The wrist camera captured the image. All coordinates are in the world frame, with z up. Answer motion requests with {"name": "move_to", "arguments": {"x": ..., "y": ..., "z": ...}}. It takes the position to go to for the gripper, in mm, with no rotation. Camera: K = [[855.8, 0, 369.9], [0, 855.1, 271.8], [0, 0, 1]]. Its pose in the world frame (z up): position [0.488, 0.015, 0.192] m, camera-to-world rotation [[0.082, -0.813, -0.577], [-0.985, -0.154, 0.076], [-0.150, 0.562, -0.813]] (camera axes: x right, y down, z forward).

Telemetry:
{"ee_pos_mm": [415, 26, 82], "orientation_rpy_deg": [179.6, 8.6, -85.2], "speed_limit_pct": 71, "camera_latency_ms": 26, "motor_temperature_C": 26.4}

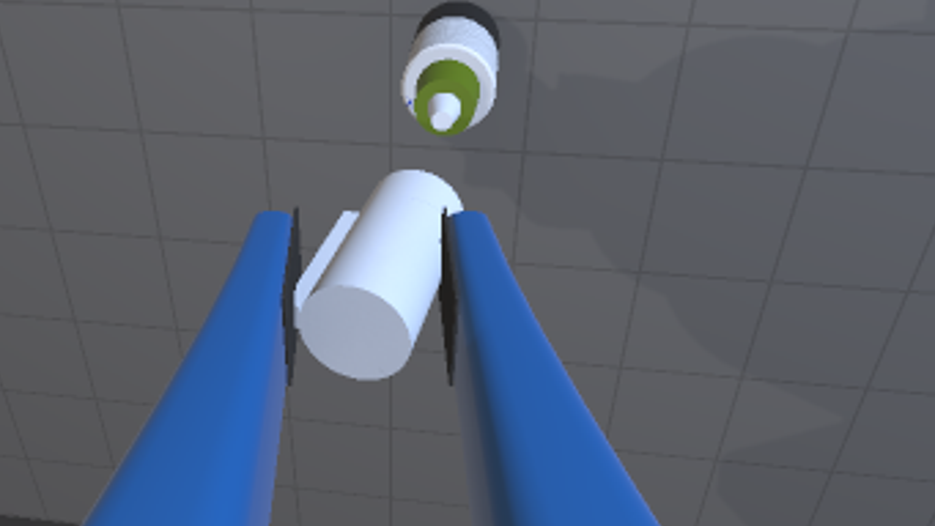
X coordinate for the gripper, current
415
